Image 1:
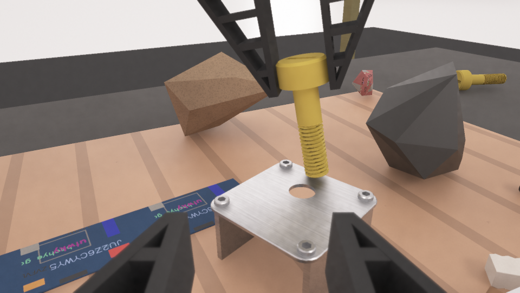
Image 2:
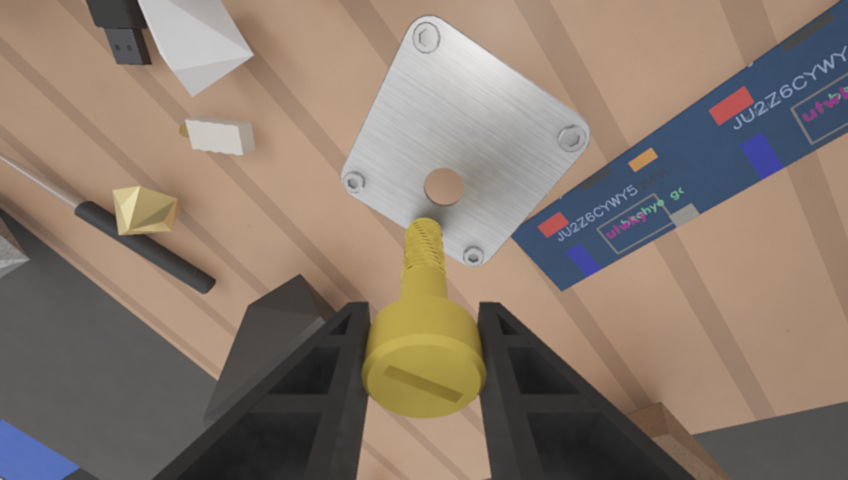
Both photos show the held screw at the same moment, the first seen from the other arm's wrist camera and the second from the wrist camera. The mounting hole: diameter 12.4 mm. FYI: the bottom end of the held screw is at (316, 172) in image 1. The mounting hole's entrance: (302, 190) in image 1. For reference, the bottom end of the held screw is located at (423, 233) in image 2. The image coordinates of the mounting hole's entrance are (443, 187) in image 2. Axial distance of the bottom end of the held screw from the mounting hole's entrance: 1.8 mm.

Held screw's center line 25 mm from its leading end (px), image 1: (310, 125)
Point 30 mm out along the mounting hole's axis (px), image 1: (304, 131)
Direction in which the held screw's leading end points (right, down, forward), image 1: [0.18, 0.91, 0.37]
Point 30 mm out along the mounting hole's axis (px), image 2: (426, 232)
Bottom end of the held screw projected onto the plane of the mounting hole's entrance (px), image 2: (424, 230)
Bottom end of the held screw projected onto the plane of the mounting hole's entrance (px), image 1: (316, 175)
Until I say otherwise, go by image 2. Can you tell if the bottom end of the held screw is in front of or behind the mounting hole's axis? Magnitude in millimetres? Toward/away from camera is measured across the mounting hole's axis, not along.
Behind, 16.3 mm
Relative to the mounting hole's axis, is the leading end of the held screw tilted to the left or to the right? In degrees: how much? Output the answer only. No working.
Left, 10°
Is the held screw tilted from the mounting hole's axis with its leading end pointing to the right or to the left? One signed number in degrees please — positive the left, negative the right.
10
